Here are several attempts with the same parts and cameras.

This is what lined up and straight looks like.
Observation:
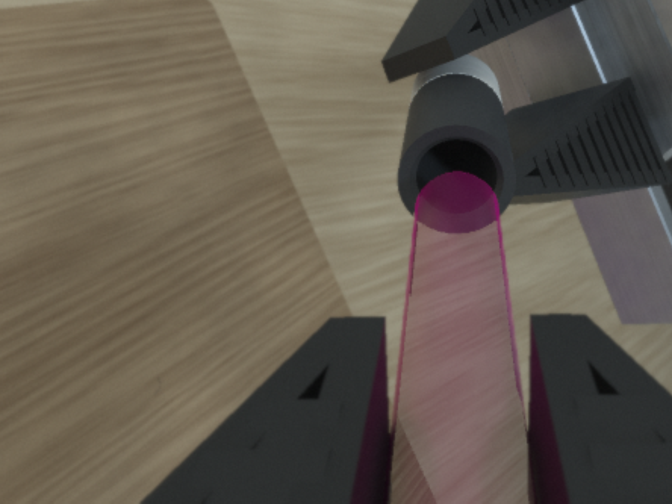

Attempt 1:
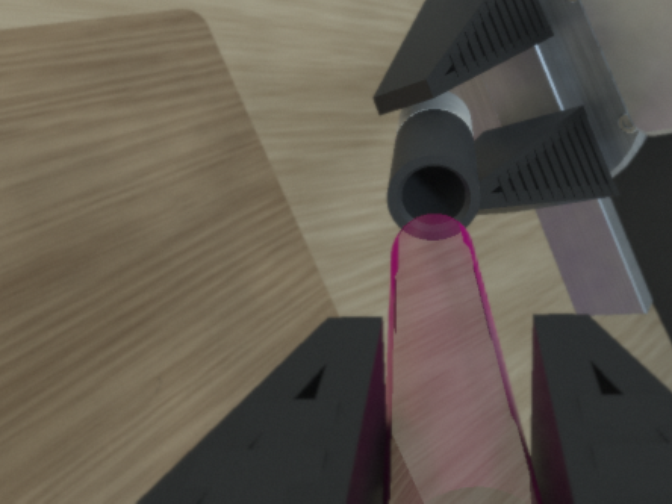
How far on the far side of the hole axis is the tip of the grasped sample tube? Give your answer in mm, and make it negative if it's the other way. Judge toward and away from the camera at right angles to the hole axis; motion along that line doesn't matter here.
-9
